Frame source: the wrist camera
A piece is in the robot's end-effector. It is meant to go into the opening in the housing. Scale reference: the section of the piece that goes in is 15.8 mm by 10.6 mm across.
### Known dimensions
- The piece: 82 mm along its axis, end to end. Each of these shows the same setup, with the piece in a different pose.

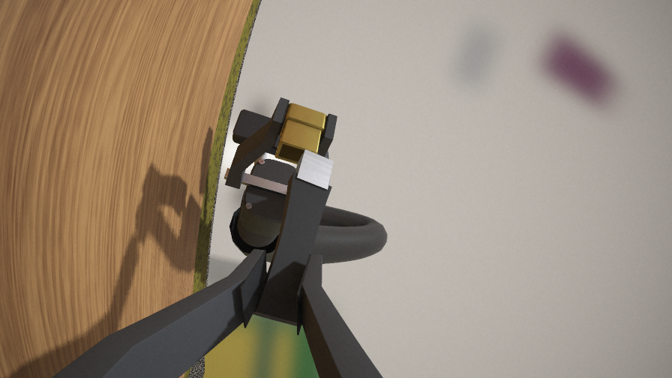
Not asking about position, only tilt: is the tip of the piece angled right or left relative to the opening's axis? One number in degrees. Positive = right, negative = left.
3.2
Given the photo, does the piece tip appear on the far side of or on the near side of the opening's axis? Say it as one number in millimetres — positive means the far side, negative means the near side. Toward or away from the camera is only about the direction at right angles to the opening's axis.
-3.6
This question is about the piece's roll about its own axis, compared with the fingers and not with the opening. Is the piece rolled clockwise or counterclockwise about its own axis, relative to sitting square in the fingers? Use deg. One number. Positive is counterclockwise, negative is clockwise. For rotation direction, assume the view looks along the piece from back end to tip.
-24.7
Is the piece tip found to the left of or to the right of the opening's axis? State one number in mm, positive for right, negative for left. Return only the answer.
11.1
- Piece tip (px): [315, 160]
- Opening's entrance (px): [295, 155]
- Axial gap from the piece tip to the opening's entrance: 3.1 mm

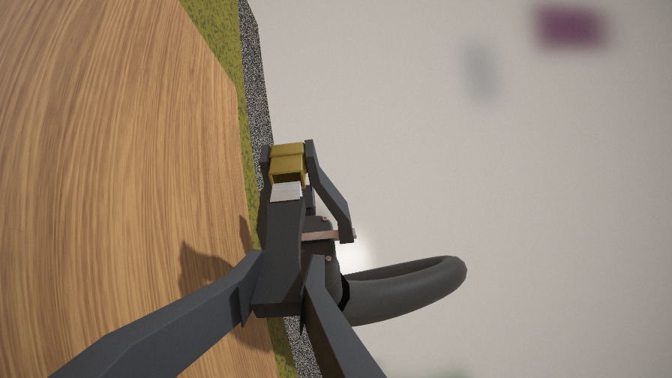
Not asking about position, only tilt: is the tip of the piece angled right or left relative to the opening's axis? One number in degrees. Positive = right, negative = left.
1.0
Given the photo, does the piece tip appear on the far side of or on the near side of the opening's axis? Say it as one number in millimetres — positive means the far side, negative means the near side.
-2.0
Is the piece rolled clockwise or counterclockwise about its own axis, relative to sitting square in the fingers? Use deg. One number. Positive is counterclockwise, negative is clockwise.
5.6
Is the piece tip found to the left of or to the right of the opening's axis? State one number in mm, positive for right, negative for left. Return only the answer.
0.7
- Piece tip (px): [288, 189]
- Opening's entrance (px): [287, 181]
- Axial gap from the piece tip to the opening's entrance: 9.5 mm
